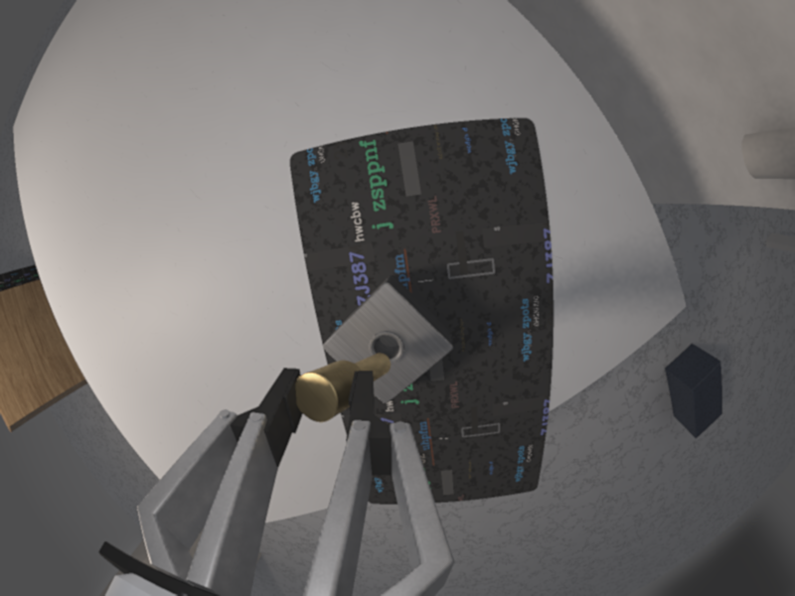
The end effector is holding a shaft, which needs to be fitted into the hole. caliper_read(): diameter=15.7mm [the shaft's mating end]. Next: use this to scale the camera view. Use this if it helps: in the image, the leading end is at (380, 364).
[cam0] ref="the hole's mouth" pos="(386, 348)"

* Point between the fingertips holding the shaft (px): (329, 388)
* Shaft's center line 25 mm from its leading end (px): (364, 372)
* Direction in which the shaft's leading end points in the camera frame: [0.34, -0.01, 0.94]
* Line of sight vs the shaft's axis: 25.8°
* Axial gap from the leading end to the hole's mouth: 16 mm
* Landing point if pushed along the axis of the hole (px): (383, 354)
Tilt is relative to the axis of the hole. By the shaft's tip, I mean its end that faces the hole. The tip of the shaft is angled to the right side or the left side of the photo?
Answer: It is angled to the right side.
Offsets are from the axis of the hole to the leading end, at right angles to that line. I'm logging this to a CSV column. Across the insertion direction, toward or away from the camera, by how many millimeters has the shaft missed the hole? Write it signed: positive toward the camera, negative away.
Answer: -5
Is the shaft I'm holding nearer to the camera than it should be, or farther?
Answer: It's farther than it should be.
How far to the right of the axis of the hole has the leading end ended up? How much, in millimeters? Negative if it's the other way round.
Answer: 0
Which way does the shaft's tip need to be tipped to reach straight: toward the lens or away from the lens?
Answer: Toward the lens, by 8.6°.
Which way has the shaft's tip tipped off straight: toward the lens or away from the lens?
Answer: Away from the lens, by 8.6°.
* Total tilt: 19.1°
